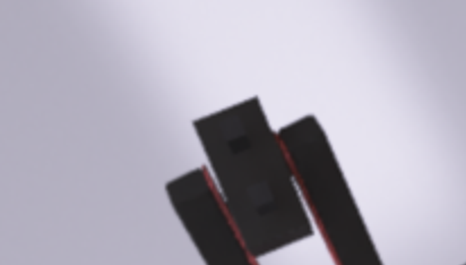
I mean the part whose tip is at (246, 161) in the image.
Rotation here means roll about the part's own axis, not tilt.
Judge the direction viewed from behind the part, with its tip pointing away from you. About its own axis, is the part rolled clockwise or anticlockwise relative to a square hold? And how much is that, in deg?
4° anticlockwise
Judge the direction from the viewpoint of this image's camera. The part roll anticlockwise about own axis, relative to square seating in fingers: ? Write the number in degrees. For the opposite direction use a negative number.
-4
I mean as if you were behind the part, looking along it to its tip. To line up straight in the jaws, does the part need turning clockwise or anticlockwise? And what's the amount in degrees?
4° clockwise
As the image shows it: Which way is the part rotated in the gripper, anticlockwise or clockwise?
clockwise
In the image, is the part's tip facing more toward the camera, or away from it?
toward
